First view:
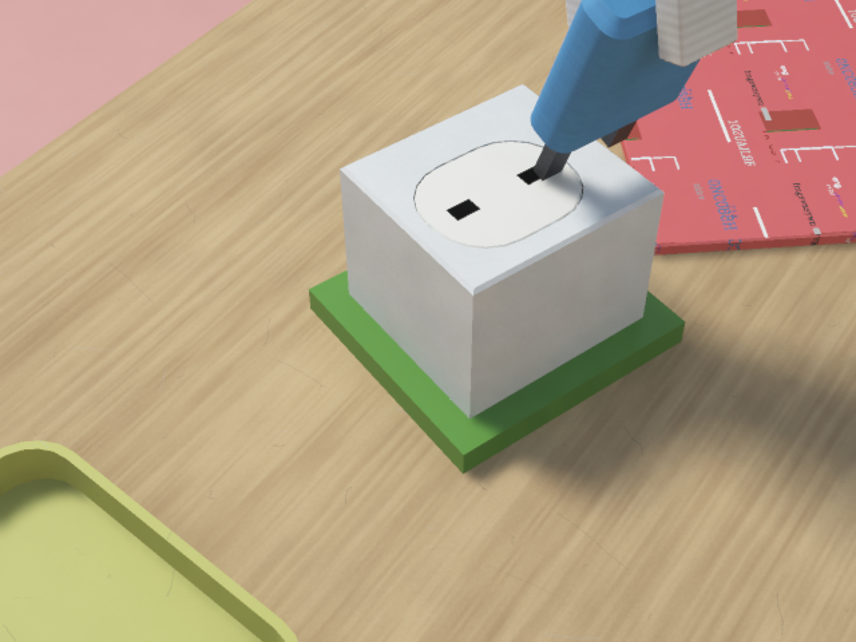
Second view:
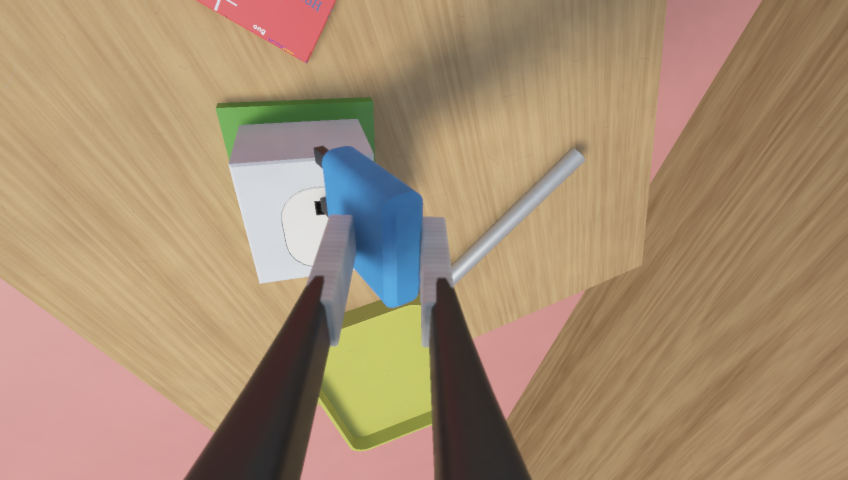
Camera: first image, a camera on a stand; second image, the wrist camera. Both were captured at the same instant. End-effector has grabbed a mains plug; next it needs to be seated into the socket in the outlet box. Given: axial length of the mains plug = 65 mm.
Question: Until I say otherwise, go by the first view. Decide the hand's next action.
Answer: Tilt the mains plug's back end 13° to the left and 14° further from the camera, pivoting on its leading end. Move the mains plug 19.5 mm to the left and 15.4 mm nearer to the camera. Then guide it straight in.
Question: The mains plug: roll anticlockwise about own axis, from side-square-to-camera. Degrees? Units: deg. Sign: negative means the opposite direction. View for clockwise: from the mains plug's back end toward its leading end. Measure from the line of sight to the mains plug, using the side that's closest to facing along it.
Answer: -30
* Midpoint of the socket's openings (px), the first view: [498, 191]
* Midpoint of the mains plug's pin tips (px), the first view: [580, 155]
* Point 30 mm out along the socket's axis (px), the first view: [503, 93]
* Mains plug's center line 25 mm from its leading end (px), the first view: [611, 94]
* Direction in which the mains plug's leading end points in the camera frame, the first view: [-0.19, 0.46, 0.87]
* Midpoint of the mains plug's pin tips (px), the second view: [321, 179]
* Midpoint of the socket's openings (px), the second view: [323, 229]
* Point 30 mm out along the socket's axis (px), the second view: [329, 270]
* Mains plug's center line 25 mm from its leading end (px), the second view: [349, 204]
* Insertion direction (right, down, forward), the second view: [-0.28, -0.56, 0.78]
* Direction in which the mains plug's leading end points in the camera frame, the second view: [-0.58, -0.48, 0.66]
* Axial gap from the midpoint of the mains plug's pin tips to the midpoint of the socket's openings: 0.8 mm
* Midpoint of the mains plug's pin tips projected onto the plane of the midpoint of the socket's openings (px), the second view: [321, 178]
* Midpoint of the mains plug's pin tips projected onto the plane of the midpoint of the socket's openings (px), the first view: [579, 157]
